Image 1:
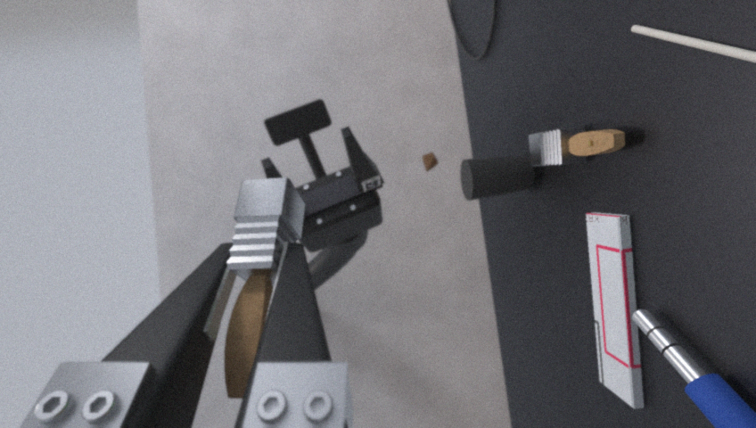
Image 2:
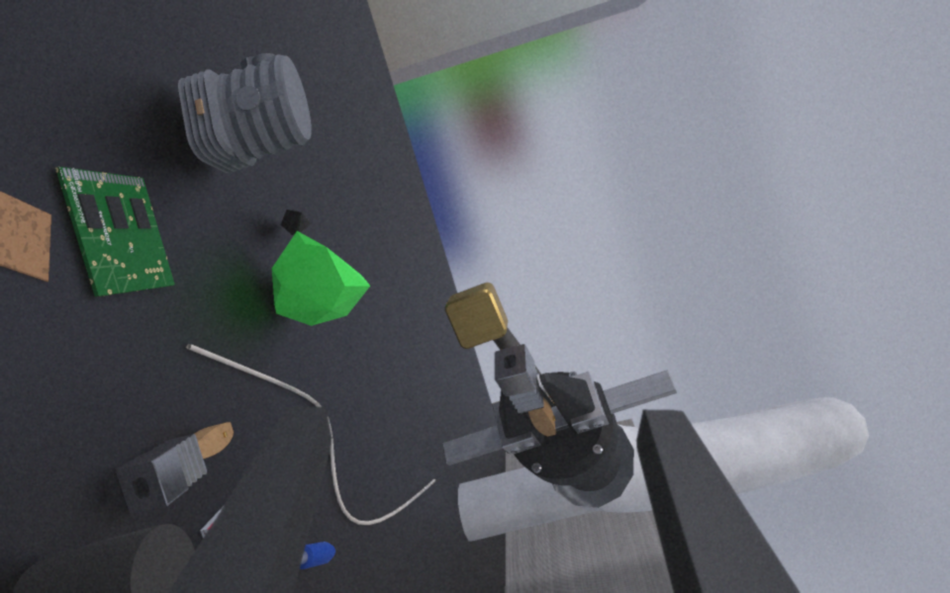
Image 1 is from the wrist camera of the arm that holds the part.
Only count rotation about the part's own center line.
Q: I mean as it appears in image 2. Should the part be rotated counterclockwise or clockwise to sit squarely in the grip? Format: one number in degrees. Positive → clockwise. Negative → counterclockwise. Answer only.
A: -7

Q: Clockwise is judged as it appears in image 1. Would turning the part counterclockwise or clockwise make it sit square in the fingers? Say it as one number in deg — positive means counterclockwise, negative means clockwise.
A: -7
